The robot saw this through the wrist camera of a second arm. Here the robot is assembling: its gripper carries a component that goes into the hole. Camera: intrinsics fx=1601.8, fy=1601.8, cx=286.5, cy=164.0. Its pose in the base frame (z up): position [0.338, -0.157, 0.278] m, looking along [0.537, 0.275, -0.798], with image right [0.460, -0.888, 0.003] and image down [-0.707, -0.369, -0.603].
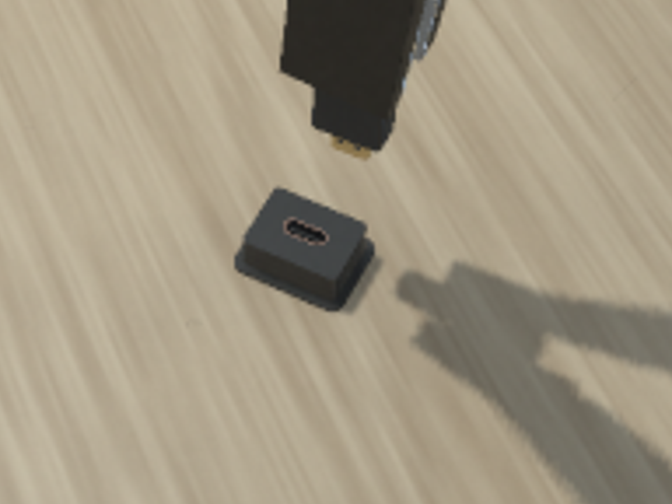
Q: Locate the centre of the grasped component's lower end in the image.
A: [350, 150]
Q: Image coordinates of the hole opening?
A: [305, 232]
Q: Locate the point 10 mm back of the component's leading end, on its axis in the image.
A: [353, 117]
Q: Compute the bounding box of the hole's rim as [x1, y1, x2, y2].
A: [284, 220, 325, 244]
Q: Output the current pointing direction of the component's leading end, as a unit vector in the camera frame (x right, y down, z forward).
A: [-0.02, 0.61, 0.79]
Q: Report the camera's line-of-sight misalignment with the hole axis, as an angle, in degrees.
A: 35°
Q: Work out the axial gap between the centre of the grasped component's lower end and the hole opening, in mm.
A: 24 mm
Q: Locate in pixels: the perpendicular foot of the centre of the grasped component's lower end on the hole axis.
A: [306, 159]
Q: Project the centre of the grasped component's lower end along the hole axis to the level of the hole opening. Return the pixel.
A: [346, 223]
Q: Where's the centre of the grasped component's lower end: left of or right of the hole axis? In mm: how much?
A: Right, 8 mm
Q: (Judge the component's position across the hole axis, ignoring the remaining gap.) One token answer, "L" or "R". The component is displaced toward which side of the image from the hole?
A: R
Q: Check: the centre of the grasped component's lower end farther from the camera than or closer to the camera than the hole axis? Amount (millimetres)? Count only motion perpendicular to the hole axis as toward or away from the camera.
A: Farther, 3 mm
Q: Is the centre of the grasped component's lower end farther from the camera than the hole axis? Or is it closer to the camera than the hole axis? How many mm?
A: Farther, 3 mm
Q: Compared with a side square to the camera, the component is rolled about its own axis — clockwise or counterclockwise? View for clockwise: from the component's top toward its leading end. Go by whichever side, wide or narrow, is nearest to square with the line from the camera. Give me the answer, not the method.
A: Clockwise
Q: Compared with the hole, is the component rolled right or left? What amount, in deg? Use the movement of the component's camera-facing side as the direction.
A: Right, 1°
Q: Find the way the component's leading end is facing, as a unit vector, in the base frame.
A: [-0.02, 0.01, -1.00]
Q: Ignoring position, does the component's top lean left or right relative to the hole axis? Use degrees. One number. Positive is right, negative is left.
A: 1
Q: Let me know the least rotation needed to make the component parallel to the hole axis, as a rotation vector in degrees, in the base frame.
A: [-1, -1, 0]
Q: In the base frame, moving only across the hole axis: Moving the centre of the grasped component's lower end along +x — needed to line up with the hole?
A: No
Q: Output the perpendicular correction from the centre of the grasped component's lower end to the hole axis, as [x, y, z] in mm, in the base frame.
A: [-5.9, 6.5, 0.0]
